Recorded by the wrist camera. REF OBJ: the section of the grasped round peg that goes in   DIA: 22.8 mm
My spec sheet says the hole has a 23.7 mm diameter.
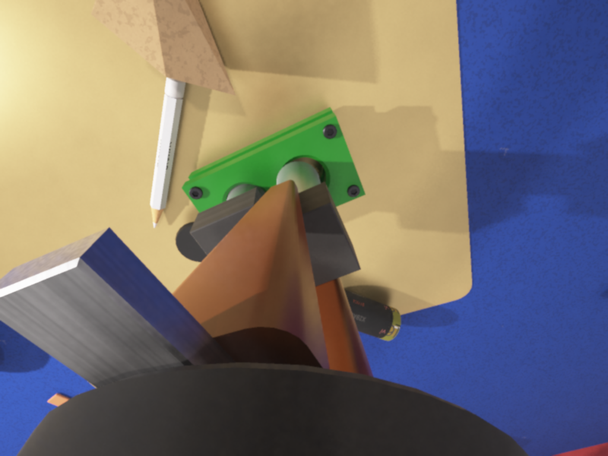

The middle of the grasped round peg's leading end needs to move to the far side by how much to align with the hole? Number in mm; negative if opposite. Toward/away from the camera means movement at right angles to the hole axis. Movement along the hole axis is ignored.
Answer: 0
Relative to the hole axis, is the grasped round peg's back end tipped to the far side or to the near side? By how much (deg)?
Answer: 0 deg
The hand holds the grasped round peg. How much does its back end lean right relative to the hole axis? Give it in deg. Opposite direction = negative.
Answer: 0
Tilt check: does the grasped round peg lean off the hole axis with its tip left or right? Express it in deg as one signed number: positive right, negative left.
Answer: 0
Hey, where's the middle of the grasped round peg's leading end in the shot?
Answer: (298, 181)
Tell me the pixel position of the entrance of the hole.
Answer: (304, 180)
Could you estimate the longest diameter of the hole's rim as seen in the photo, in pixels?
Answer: 44
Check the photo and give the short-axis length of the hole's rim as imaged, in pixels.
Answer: 41
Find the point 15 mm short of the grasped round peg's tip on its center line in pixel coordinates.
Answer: (299, 194)
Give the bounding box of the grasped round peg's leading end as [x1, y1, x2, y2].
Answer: [276, 161, 319, 201]
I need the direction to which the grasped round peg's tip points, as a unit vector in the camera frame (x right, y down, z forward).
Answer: [-0.06, -0.52, 0.85]
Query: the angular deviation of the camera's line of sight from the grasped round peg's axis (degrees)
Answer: 23
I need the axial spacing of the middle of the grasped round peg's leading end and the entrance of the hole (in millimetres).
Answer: 1
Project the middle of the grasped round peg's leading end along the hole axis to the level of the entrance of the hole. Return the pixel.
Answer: (297, 181)
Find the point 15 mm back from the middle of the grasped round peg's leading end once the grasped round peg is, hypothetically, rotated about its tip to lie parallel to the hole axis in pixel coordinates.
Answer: (299, 194)
